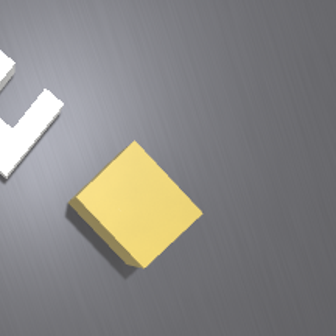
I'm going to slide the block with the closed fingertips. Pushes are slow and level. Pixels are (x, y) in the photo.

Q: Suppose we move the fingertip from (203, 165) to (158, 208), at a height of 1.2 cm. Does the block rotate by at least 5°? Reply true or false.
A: true
